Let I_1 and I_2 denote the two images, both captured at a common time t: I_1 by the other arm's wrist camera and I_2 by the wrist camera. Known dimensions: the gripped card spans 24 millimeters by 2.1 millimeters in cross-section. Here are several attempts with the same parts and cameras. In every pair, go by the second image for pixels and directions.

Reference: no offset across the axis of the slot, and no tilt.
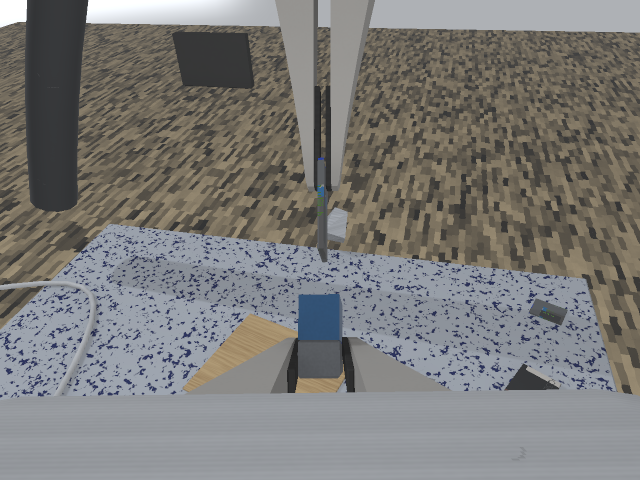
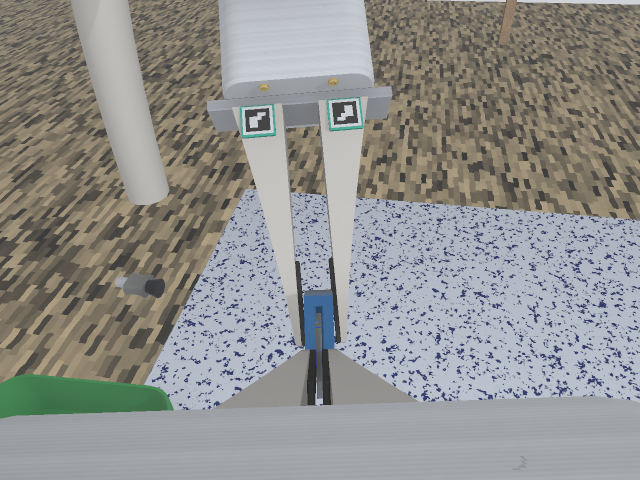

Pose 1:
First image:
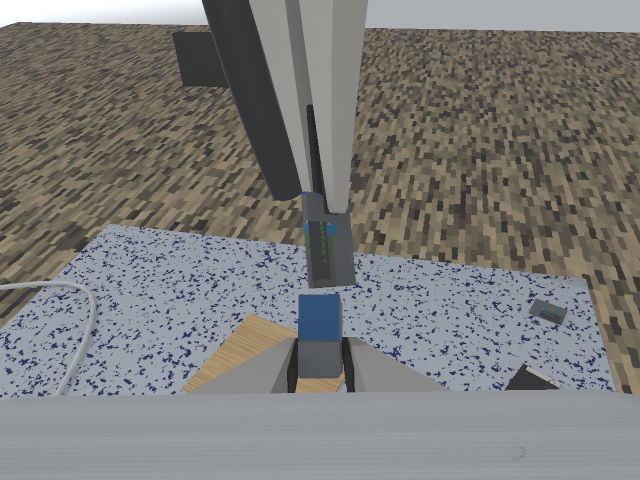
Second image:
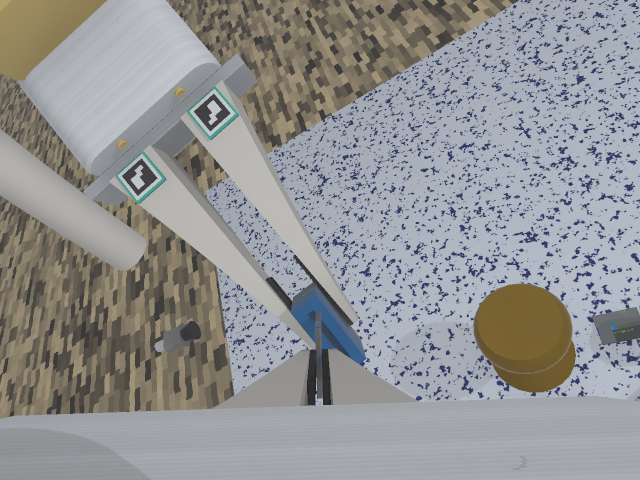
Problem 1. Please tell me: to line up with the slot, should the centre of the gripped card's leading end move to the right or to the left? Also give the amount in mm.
Right, 4 mm

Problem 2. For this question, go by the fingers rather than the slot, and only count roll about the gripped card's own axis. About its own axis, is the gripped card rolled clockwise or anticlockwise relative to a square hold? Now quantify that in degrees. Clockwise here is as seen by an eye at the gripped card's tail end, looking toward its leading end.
0°

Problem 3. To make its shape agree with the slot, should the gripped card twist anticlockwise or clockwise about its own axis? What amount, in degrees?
Anticlockwise, 36°
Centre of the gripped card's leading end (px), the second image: (319, 343)
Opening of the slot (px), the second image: (328, 336)
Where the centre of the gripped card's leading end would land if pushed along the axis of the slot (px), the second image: (319, 339)

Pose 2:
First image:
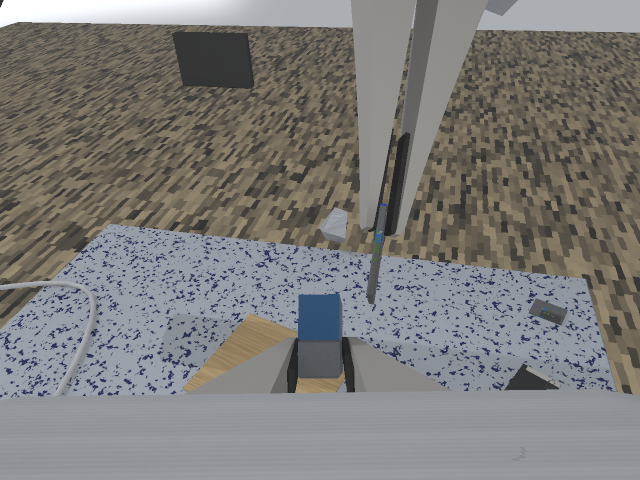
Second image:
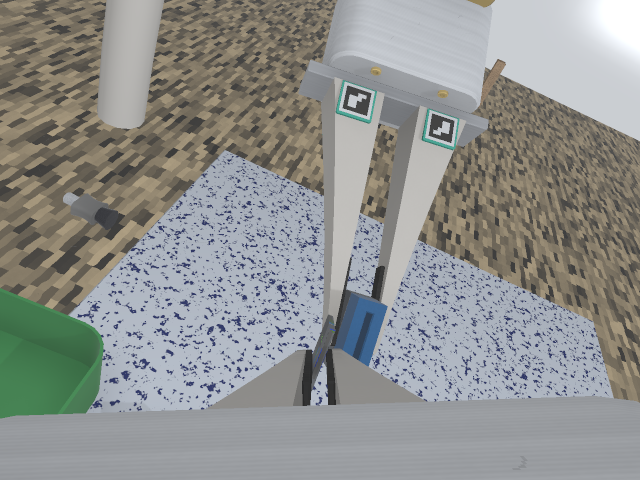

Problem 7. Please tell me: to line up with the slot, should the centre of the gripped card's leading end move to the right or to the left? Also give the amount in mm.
Right, 17 mm

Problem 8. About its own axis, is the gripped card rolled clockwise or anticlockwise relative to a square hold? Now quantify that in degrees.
Clockwise, 23°

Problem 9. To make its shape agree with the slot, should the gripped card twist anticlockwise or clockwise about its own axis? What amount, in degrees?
Anticlockwise, 4°
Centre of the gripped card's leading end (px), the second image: (319, 343)
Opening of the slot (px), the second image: (360, 342)
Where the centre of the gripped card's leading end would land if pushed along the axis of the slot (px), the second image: (319, 342)

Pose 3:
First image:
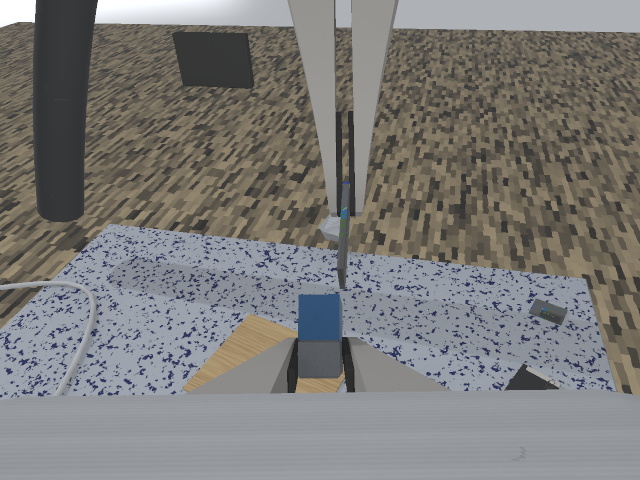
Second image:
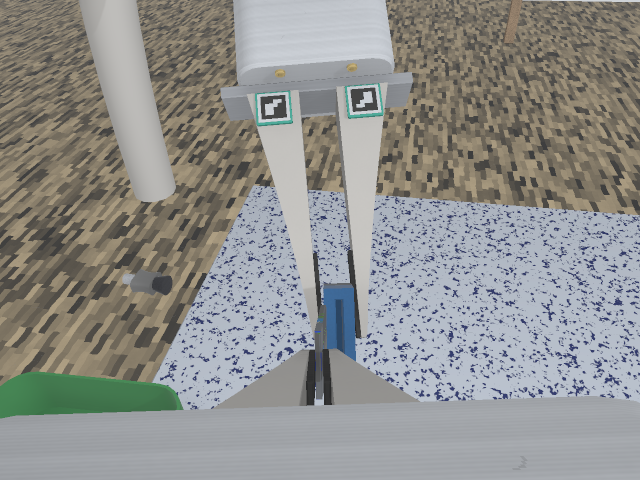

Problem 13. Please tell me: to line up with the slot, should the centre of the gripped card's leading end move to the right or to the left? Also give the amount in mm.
Right, 6 mm

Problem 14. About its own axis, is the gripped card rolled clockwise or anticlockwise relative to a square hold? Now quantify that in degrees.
0°

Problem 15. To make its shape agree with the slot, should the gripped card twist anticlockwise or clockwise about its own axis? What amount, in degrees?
Anticlockwise, 1°
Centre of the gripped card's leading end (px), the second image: (324, 333)
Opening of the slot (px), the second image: (339, 330)
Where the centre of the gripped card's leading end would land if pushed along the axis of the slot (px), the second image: (324, 330)

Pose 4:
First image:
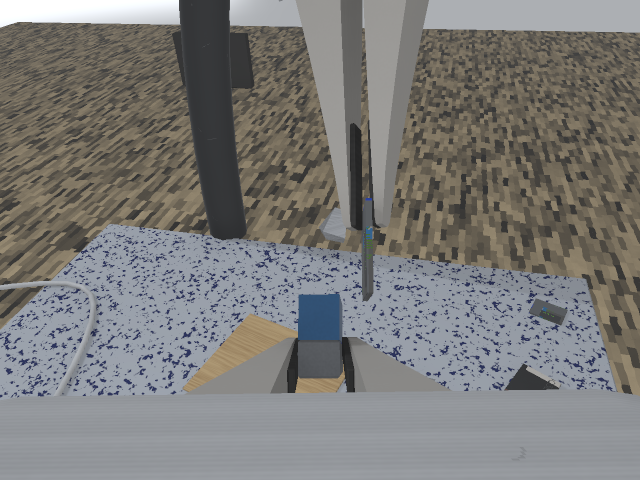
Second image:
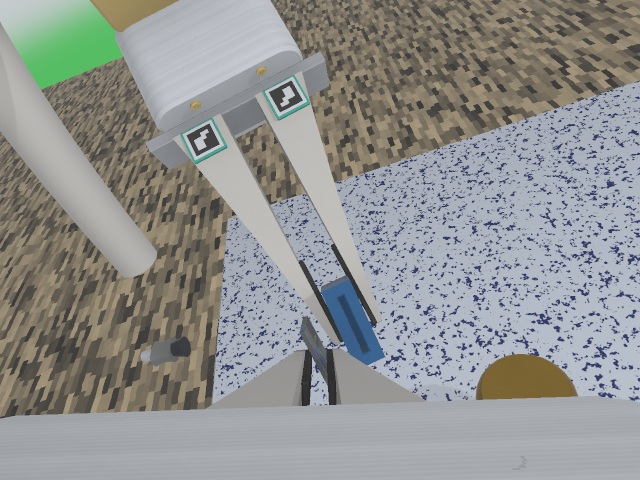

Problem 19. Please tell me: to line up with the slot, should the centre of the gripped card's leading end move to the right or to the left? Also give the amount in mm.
Right, 14 mm

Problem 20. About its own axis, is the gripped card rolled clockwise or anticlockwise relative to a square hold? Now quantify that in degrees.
Anticlockwise, 26°

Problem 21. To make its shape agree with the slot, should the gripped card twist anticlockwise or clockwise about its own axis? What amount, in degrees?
Clockwise, 3°
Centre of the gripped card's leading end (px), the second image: (319, 343)
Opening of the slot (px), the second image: (353, 324)
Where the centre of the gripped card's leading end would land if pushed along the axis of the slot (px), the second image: (319, 342)

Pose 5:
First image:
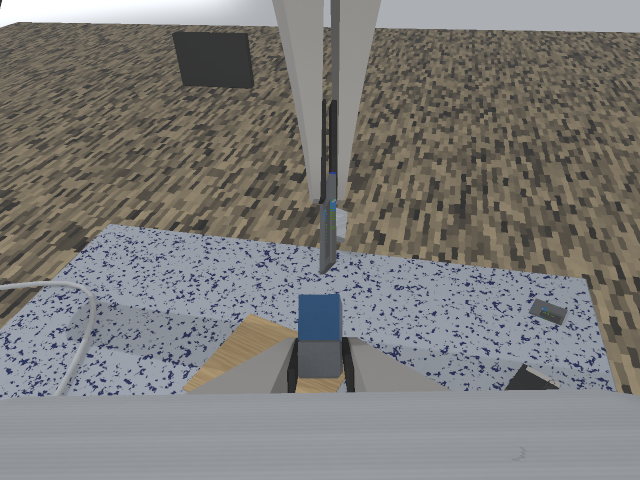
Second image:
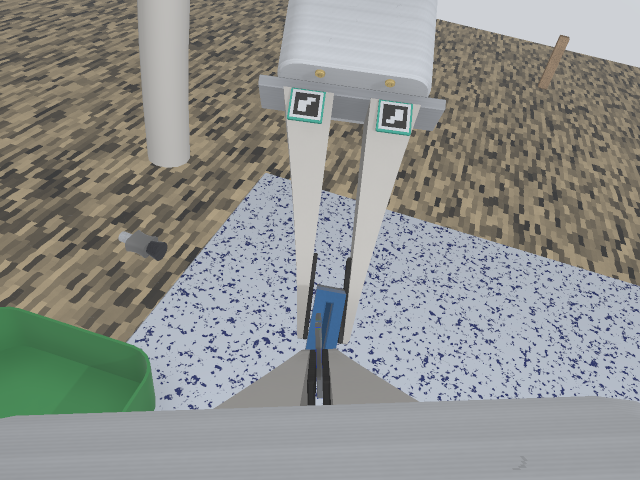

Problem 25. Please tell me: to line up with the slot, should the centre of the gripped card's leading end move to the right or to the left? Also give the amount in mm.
Right, 2 mm

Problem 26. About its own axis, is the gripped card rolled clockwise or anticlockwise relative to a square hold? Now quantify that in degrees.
0°

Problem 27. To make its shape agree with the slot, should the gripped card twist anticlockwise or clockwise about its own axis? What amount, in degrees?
Clockwise, 12°
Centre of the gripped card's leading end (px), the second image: (319, 343)
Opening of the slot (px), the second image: (324, 331)
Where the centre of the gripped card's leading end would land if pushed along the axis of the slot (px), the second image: (319, 337)
